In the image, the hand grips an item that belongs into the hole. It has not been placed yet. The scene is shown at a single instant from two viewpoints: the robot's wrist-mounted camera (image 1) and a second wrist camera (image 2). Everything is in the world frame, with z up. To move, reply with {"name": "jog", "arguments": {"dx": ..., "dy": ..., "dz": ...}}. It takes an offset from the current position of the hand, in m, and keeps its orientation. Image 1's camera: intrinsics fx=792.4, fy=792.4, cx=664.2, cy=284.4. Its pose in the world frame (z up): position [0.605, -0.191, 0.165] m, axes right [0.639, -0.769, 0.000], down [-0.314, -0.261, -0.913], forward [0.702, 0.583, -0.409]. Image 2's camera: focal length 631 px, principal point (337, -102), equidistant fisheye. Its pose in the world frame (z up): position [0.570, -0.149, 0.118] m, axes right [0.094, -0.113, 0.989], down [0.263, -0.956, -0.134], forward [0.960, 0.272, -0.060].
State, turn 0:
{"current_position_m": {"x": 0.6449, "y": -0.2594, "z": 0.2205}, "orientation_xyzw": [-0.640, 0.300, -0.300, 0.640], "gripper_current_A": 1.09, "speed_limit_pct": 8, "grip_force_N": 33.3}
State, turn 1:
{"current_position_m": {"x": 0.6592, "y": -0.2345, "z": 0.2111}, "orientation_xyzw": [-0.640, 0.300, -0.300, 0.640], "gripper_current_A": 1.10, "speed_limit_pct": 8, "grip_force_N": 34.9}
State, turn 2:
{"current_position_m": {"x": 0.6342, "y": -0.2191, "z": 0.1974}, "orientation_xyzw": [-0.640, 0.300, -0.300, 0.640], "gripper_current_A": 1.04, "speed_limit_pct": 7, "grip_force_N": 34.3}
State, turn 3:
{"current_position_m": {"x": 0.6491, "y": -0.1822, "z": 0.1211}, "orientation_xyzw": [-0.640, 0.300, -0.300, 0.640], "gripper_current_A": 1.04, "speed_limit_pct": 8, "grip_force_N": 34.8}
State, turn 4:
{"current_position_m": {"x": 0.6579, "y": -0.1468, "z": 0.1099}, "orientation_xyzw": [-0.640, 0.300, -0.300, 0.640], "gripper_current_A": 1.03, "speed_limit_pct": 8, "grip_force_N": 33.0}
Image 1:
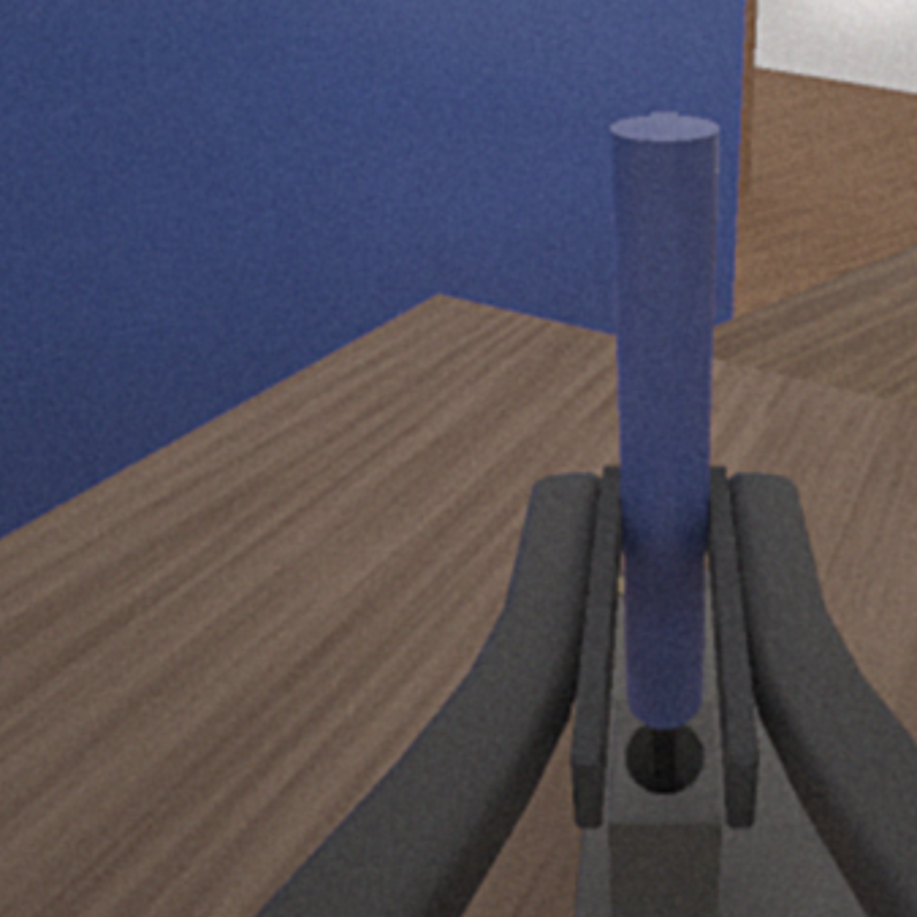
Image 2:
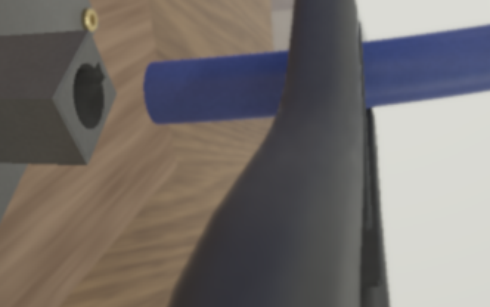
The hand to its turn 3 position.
{"name": "jog", "arguments": {"dx": -0.0088, "dy": -0.0354, "dz": 0.0112}}

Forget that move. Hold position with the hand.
{"name": "jog", "arguments": {"dx": 0.0000, "dy": 0.0000, "dz": 0.0000}}

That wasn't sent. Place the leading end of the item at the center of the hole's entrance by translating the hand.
{"name": "jog", "arguments": {"dx": 0.0000, "dy": 0.0000, "dz": -0.0107}}
